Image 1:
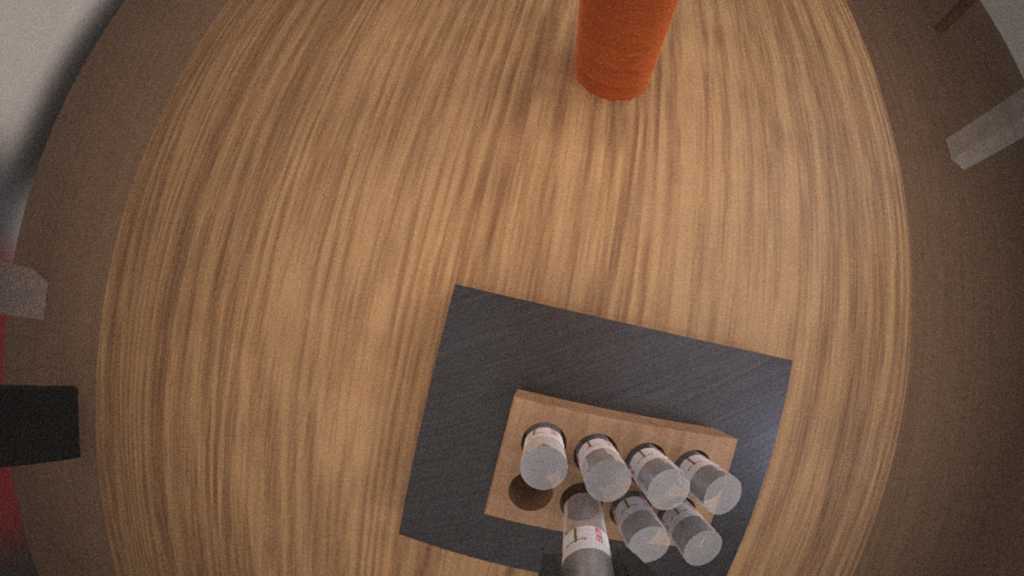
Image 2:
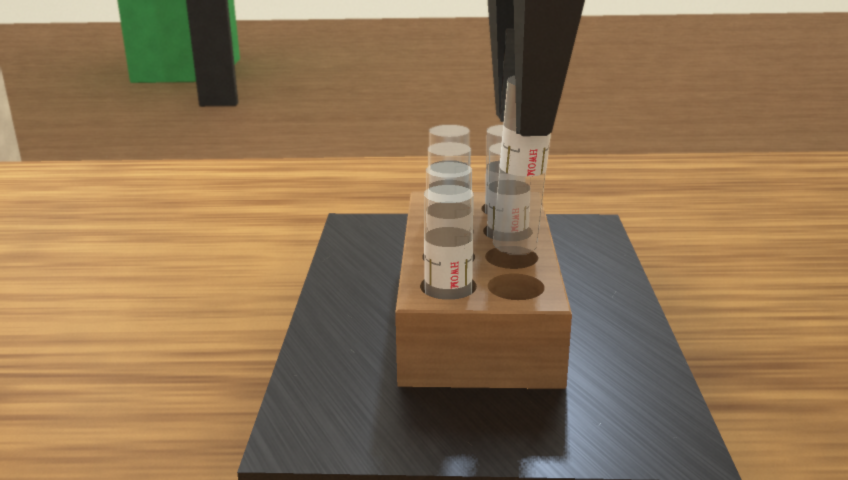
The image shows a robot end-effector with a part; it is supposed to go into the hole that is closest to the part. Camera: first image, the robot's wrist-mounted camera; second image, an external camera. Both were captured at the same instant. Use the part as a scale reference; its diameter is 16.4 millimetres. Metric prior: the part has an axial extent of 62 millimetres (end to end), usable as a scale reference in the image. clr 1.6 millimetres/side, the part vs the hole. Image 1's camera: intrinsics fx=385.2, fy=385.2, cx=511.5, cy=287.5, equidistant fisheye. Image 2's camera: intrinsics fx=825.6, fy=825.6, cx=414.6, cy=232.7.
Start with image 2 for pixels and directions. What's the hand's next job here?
Tilt the part's back end 3° left and 2° away from the camera, pivoting on its tip. Then slide it straight in.
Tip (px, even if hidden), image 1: (582, 508)
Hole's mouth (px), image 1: (581, 502)
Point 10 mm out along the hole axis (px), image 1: (583, 511)
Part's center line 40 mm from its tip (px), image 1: (586, 556)
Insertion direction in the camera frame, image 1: [0.08, 0.15, 0.99]
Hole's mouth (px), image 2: (511, 256)
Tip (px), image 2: (514, 245)
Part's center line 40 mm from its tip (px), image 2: (525, 144)
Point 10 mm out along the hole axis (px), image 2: (512, 232)
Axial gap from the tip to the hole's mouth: 4.5 mm
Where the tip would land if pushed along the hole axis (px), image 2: (514, 256)
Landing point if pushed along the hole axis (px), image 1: (581, 504)
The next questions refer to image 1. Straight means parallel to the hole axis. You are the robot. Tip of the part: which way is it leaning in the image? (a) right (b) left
a
